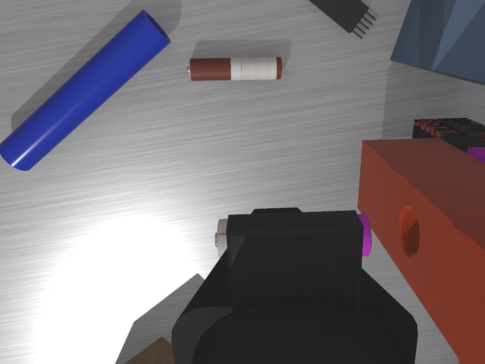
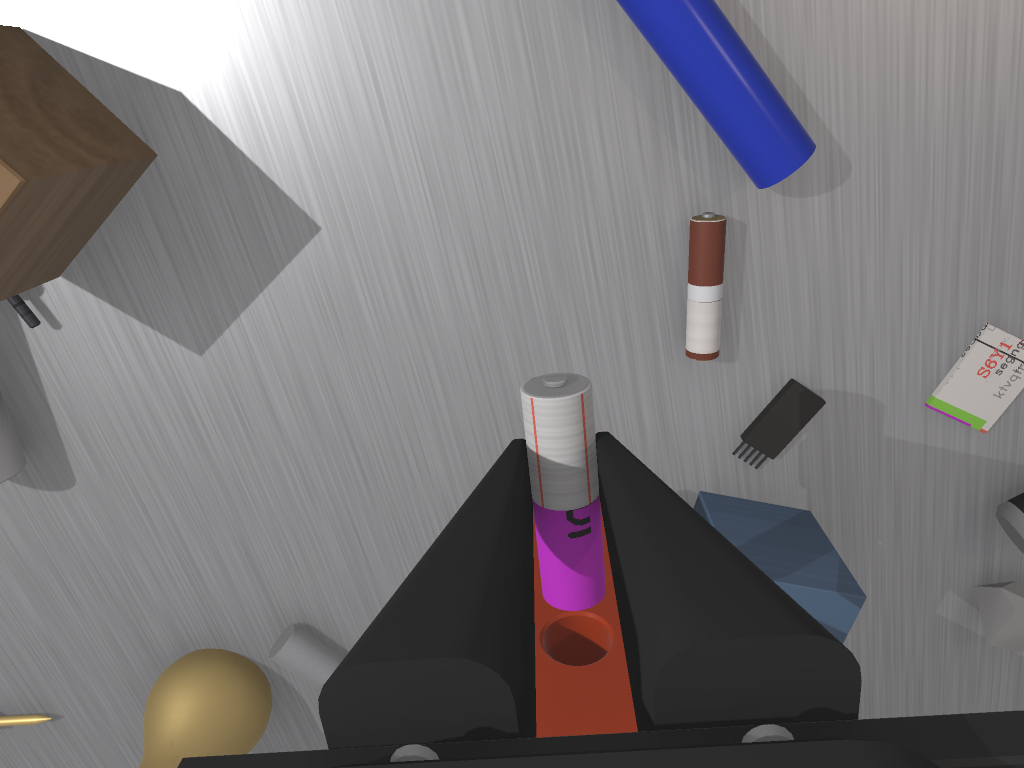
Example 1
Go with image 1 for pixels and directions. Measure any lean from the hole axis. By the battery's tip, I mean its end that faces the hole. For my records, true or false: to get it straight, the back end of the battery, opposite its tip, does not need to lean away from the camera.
True
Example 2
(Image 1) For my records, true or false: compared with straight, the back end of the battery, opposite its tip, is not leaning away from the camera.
False
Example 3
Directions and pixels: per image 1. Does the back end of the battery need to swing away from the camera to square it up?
No
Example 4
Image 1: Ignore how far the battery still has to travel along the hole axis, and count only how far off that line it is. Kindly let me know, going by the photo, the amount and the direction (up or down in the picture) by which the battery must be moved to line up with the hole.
Up, 1 mm
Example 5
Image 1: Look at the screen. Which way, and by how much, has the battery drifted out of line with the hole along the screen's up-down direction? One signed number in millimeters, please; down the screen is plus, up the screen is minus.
+1 mm
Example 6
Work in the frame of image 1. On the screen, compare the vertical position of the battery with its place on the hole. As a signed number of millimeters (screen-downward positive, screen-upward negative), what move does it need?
-1 mm
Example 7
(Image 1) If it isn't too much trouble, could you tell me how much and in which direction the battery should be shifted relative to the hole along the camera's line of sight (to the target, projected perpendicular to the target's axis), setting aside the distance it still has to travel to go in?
1 mm away from the camera
